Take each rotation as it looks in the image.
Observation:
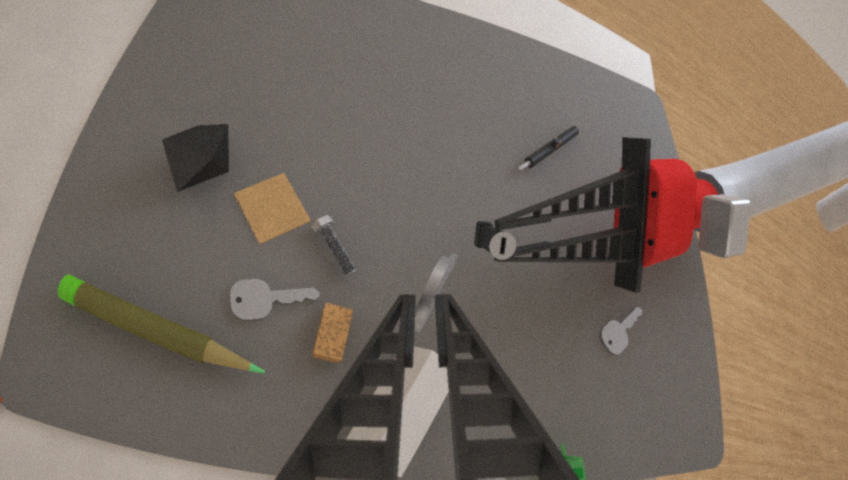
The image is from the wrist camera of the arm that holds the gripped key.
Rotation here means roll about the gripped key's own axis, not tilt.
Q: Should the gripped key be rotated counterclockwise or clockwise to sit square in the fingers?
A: Counterclockwise
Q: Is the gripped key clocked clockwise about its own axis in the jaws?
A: Yes
